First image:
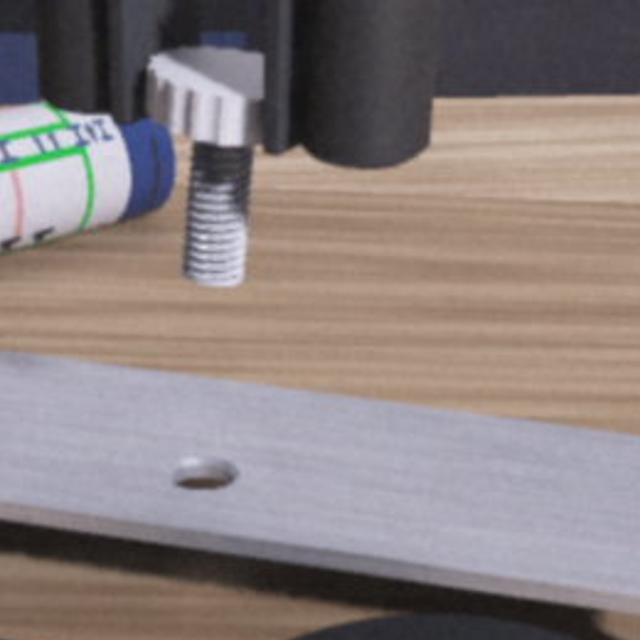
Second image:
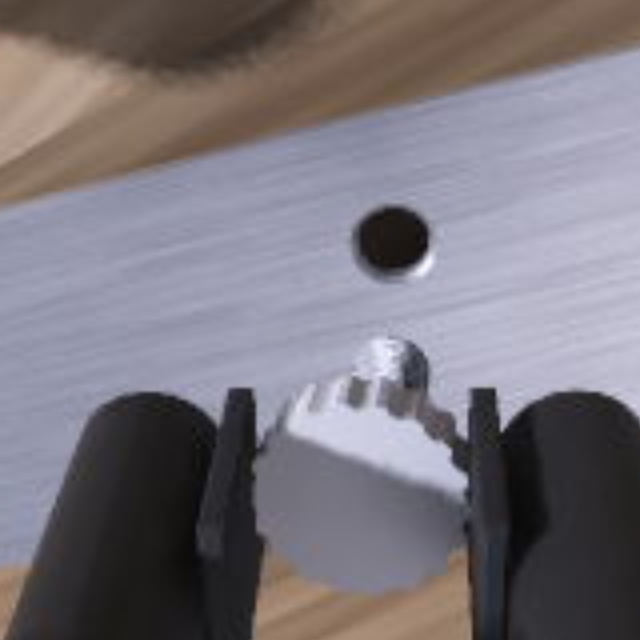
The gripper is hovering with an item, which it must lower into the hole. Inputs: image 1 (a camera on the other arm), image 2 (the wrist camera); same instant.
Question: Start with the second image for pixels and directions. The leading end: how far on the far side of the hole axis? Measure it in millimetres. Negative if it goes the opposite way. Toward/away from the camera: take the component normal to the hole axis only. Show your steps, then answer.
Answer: The second image: leading end at (392, 370), hole at (394, 244)
The first image: leading end at (212, 274), hole at (202, 473)
Let g be the gap along the axis, d the offset away from the second image's camera, and s the offset to the right in the second image
s ≈ 0.1 mm
In the second image it looks 12.5 mm out along the axis: 0.37 g + 0.93 d = 12.5
In the first image it looks 25.1 mm out along the axis: 0.9 g + 0.37 d + 0.24 s = 25.1
Solving: g = 26.7 mm, d = 2.8 mm
Answer: 2.8
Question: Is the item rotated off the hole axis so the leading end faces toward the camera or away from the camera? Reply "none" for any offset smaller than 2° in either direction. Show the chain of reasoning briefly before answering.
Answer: If it were straight, the item would be seen about 27° from end-on
It's seen about 27° from end-on
Its rear end leans 27 - 27 = 0°
Answer: none
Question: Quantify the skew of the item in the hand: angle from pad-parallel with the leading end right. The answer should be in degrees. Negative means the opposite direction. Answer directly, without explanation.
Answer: 6
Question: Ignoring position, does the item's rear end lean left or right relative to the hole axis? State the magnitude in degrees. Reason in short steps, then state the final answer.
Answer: Leading end at (392, 370)
20 mm back along its center line: (367, 470)
If it were straight, that would be at (390, 472)
The difference has a component of 23.3 px left
At about 11.4 px/mm, that's 23.3 / 11.4 = 2.0 mm
Its rear end leans asin(2.0 / 20) = 6° that way, so its leading end points right
Answer: Left, 6°
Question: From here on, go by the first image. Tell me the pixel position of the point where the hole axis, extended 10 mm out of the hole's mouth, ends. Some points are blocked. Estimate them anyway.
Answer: (201, 404)
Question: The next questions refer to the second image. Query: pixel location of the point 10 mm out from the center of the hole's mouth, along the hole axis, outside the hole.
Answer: (393, 278)
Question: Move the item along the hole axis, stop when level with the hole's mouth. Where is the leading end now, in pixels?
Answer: (394, 265)
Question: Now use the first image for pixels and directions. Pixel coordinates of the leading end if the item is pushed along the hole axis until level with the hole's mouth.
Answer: (212, 466)
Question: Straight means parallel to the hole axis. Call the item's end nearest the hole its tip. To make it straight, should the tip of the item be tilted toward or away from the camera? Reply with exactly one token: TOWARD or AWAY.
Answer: TOWARD
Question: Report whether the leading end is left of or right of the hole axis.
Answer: Right
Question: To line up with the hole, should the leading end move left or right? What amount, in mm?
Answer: Left, 1.4 mm
